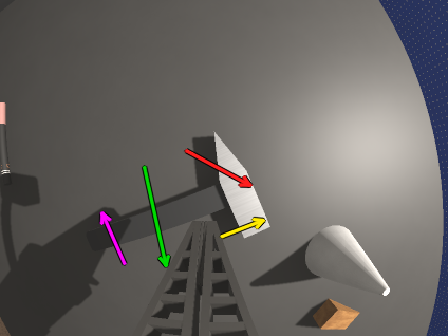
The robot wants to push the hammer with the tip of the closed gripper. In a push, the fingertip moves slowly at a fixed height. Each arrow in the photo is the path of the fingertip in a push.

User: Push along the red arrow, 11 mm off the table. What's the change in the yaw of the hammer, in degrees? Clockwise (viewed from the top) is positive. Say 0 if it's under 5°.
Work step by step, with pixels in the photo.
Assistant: The push goes from (186, 150) to (249, 185).
In the photo, it goes mostly right.
The center of mass is at (230, 195).
The push's line passes above the center of mass.
Pushing right, above the center of mass, turns it clockwise.
Answer: 18
